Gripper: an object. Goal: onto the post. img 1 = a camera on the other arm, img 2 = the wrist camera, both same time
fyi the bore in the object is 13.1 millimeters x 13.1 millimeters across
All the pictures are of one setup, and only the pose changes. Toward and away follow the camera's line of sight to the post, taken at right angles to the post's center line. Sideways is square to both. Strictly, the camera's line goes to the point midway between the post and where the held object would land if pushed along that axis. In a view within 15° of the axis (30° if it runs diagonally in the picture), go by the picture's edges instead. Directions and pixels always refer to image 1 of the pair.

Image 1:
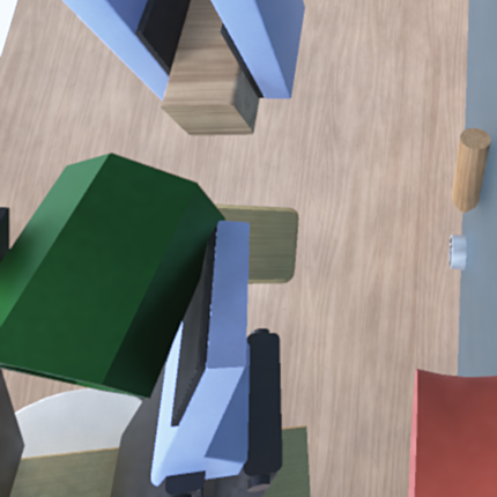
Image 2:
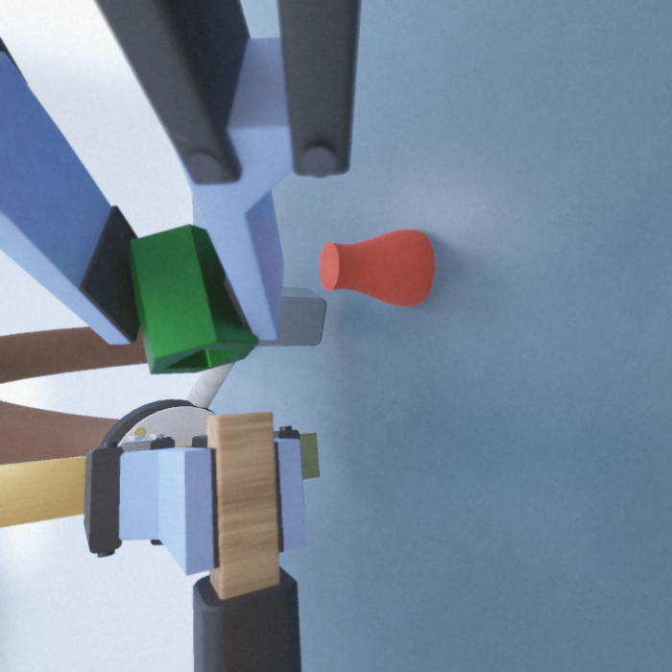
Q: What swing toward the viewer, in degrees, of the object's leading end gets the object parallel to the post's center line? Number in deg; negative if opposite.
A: 3
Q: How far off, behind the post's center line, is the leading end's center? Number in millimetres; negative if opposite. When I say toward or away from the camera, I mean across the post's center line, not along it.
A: 3.7
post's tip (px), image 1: (209, 121)
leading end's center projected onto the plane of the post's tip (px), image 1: (169, 122)

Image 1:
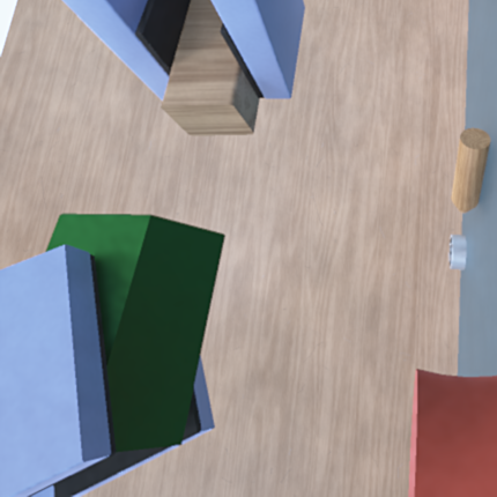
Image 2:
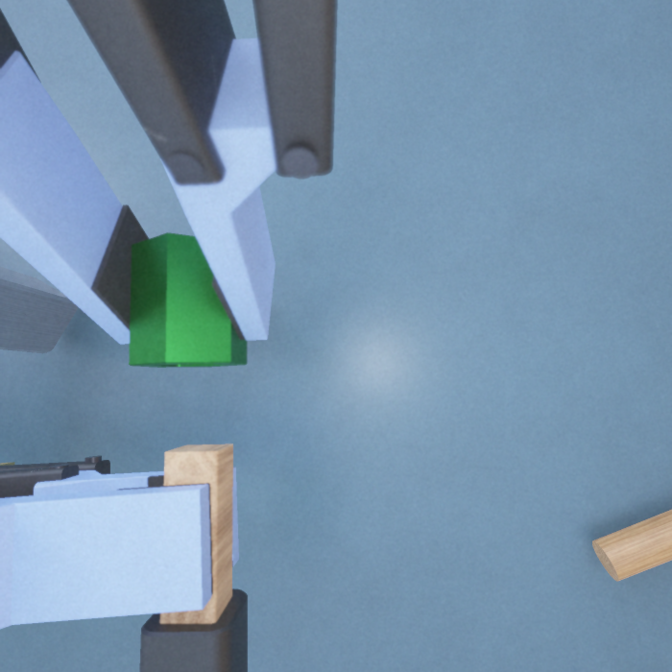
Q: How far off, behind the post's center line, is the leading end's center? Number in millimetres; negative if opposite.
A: 2.9
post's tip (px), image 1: (209, 121)
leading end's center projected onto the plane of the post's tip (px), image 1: (174, 121)

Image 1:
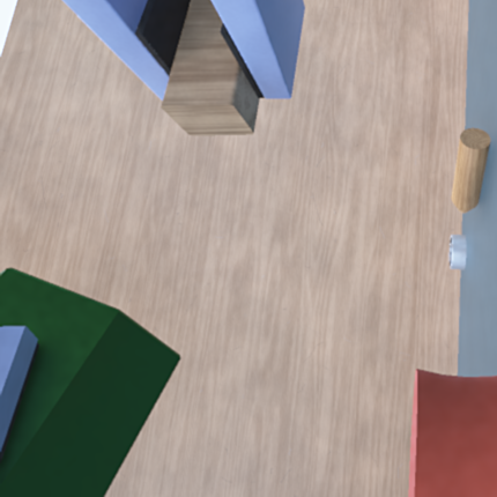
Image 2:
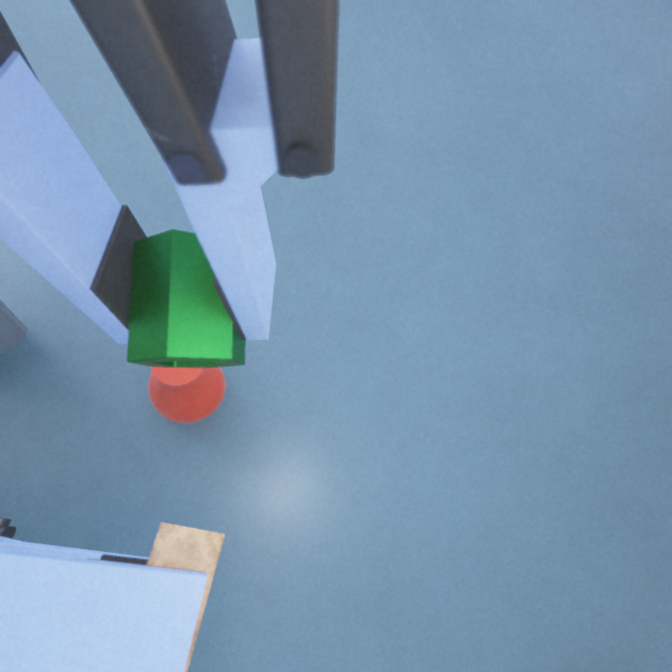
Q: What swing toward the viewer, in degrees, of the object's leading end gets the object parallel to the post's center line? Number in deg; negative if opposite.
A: 7
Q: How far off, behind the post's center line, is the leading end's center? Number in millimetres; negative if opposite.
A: -8.2
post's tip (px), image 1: (209, 121)
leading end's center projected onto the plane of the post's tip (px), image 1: (154, 89)

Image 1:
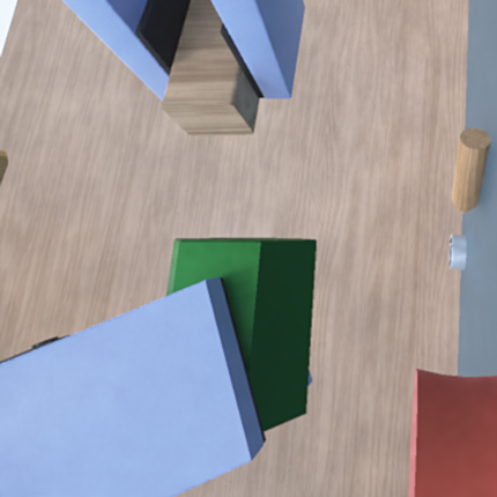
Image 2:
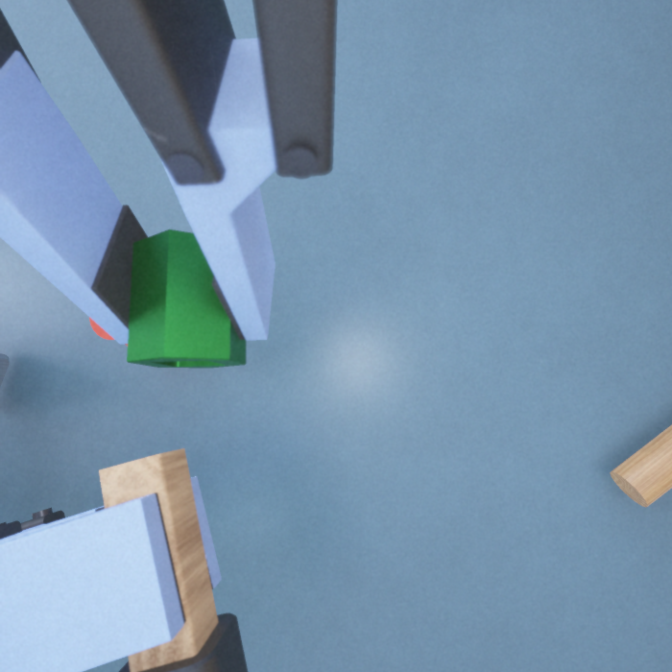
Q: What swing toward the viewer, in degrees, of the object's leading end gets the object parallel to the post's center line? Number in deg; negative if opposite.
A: -13
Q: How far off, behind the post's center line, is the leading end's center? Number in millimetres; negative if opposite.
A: 8.0
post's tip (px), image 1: (209, 121)
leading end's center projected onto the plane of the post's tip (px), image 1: (260, 144)

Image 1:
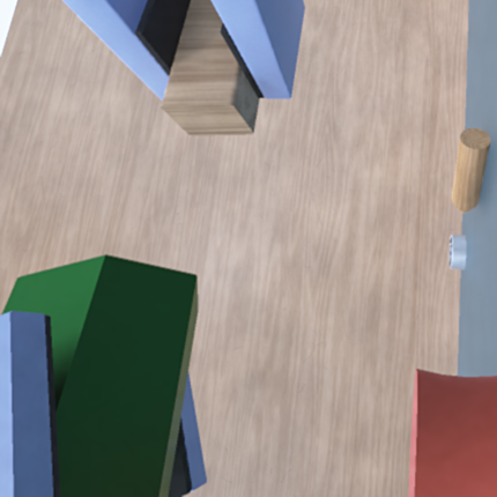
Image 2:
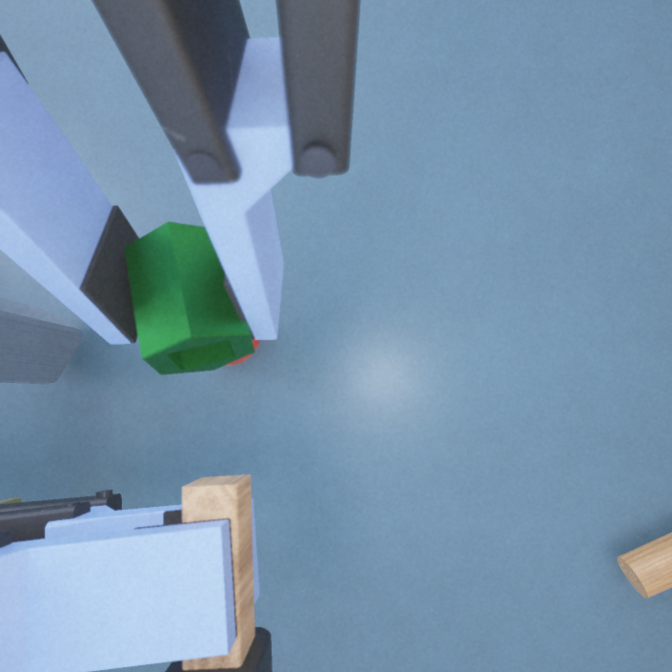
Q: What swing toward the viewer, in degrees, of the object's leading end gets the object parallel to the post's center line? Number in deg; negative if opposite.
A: 16
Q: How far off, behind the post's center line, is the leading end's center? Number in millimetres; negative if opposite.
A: 3.8
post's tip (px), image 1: (209, 121)
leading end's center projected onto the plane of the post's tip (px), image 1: (164, 121)

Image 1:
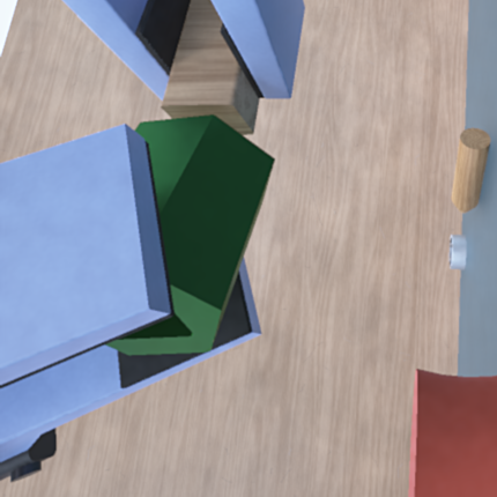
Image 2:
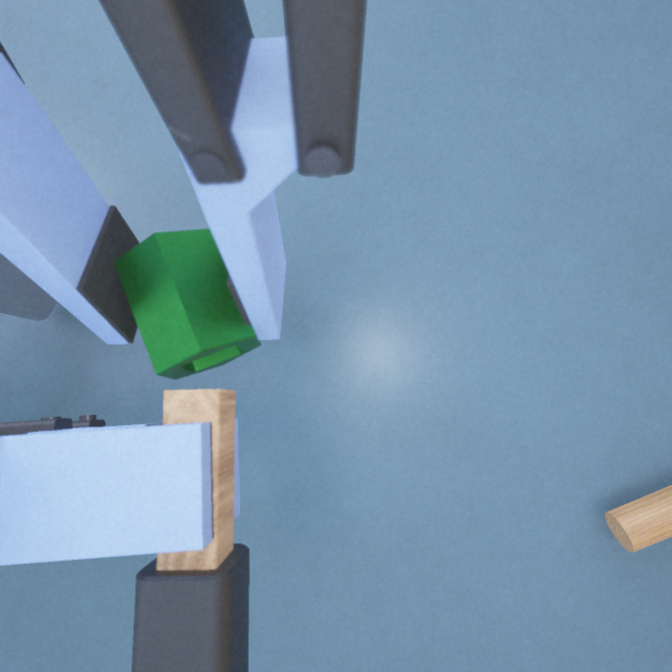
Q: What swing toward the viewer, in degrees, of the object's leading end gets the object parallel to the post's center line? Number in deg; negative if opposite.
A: 19
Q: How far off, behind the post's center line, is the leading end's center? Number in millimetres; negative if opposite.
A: 2.6
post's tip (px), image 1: (209, 121)
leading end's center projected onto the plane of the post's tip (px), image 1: (214, 127)
